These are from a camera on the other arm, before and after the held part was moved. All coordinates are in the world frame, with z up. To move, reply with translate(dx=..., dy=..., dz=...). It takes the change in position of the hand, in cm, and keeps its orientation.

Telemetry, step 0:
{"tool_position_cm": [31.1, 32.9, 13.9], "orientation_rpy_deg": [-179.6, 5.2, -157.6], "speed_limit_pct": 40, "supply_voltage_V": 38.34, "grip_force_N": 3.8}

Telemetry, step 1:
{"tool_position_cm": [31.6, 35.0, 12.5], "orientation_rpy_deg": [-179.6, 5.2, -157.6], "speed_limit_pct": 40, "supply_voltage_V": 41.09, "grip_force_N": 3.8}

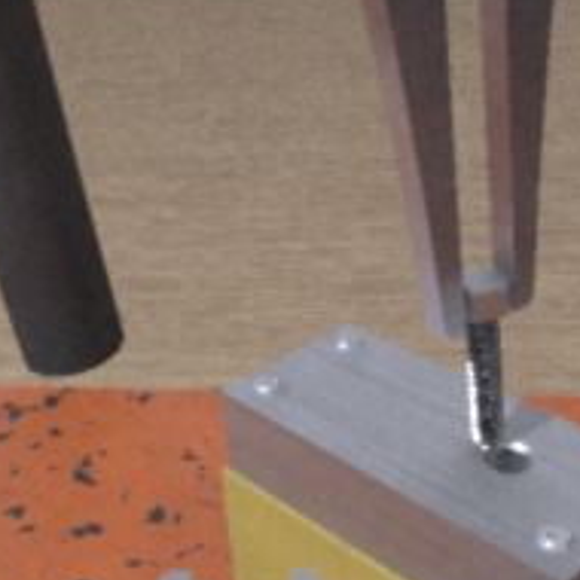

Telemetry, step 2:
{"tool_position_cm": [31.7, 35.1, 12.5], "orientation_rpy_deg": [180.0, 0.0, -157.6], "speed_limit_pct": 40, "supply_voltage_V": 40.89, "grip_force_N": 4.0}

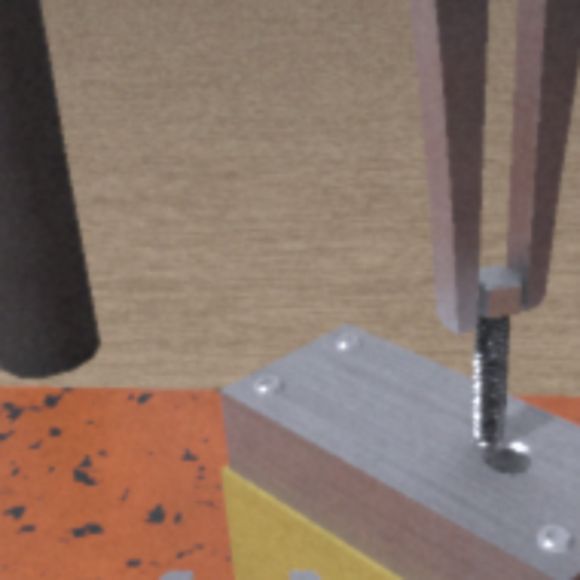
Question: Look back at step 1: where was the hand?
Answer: [31.6, 35.0, 12.5]
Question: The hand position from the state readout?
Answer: [31.7, 35.1, 12.5]
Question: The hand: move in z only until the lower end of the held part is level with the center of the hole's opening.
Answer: translate(dx=0.0, dy=0.0, dz=0.0)
